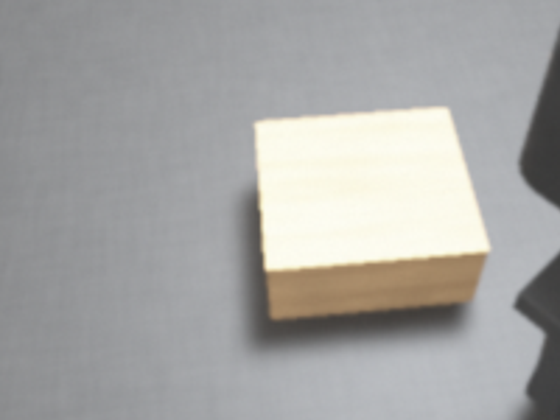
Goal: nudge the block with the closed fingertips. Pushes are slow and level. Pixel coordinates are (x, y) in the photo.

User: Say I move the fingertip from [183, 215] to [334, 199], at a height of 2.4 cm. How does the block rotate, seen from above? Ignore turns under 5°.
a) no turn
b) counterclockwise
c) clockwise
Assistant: a
